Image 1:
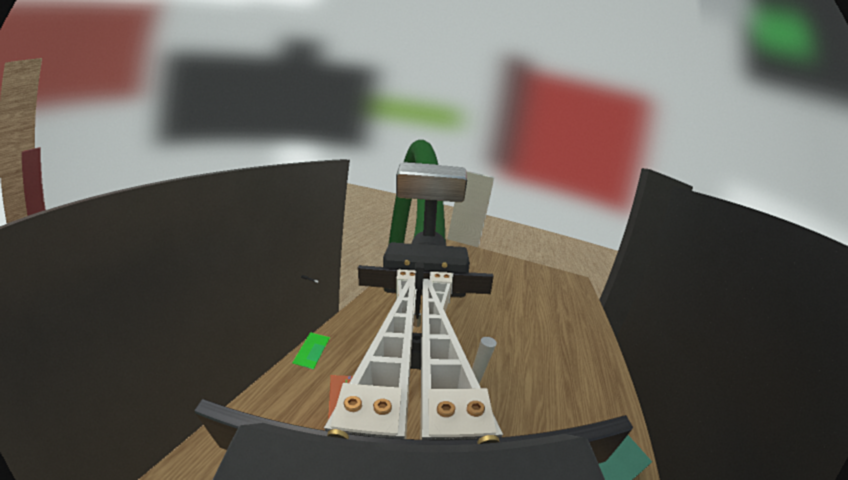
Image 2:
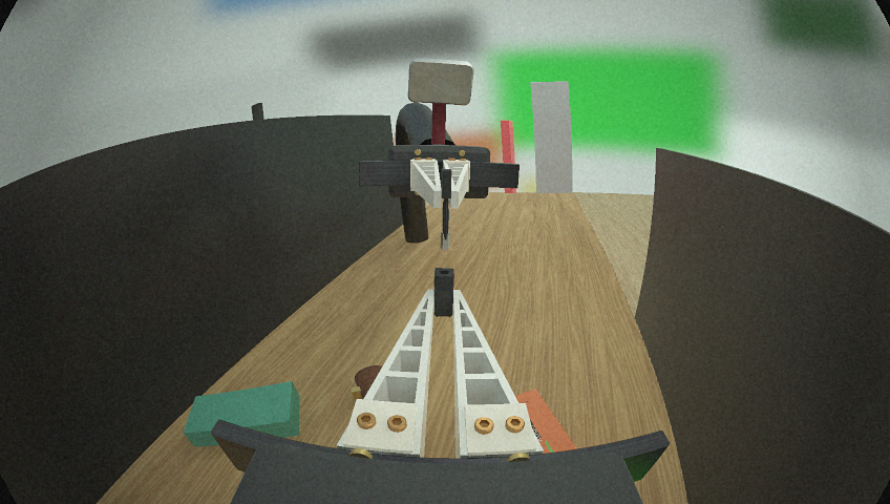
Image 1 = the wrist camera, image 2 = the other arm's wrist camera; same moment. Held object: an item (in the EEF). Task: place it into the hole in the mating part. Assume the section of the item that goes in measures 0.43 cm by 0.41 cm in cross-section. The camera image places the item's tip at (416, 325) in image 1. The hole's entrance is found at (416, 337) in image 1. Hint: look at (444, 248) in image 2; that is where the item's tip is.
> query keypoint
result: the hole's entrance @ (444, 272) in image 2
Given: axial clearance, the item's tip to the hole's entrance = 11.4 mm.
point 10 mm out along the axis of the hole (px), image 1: (417, 324)
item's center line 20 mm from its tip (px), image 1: (418, 295)
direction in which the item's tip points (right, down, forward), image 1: [-0.05, 0.94, 0.33]
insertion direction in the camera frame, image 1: [-0.05, 0.94, 0.34]
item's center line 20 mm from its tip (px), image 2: (445, 208)
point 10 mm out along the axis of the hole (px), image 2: (444, 253)
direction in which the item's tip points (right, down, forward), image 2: [-0.02, 0.93, 0.38]
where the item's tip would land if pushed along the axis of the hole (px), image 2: (444, 269)
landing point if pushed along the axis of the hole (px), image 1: (416, 340)

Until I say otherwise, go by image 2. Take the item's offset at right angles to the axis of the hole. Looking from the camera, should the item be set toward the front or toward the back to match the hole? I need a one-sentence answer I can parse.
It should be set toward the front.

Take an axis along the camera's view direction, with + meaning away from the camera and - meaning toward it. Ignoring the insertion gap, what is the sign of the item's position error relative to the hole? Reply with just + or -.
+

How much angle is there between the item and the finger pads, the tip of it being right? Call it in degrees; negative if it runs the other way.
0.5

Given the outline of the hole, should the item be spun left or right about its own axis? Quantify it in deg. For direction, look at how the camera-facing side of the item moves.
Unclear from this view: somewhere between 50.0 degrees left and 3.0 degrees right. A closer look or another angle would help.
